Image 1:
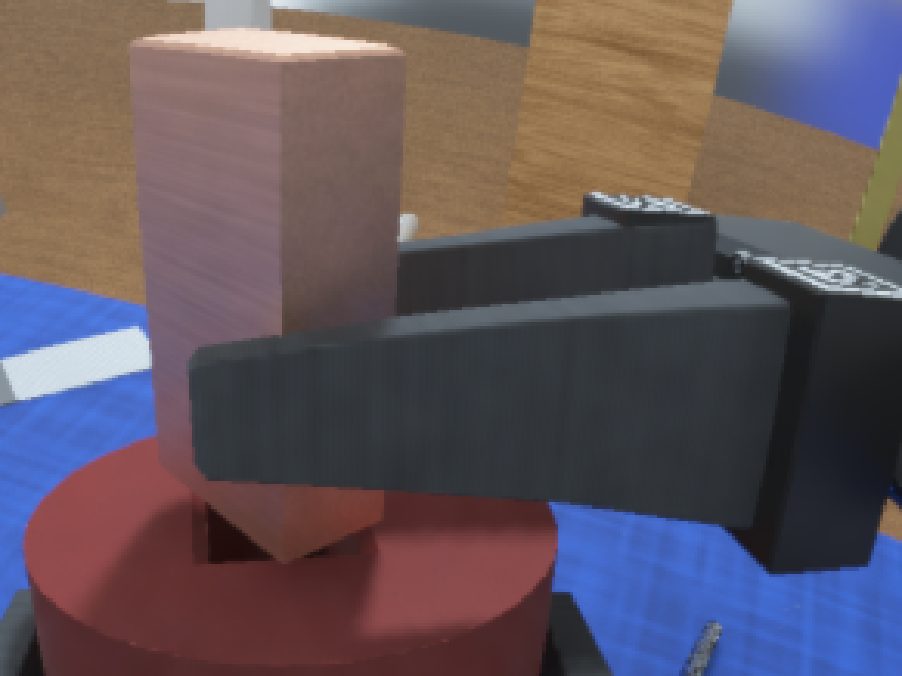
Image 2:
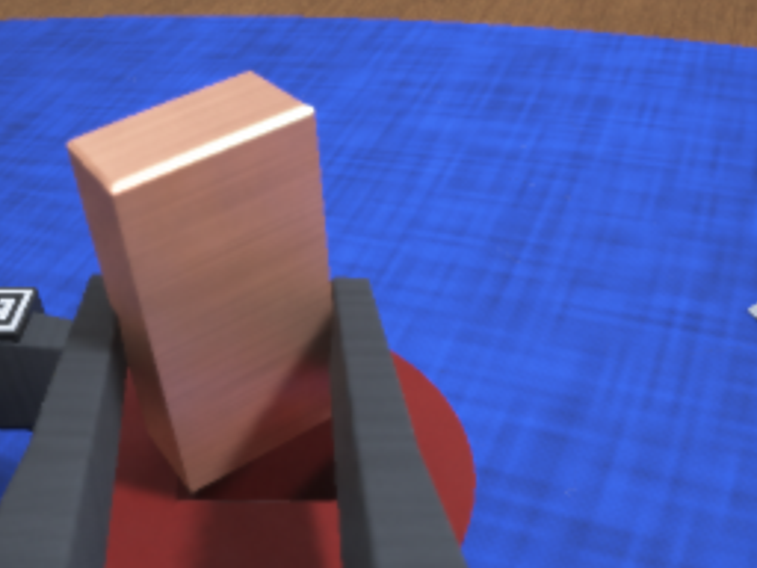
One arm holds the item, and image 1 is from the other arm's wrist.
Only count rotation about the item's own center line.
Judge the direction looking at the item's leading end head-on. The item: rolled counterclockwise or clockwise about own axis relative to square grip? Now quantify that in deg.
31° clockwise
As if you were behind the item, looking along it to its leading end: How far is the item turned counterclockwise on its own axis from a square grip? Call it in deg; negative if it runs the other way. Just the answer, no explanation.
31
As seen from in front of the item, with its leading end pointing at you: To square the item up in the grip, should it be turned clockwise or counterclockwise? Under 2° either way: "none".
counterclockwise
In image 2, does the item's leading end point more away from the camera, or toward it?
away
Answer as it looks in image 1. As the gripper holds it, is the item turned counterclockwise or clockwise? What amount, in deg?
31° counterclockwise
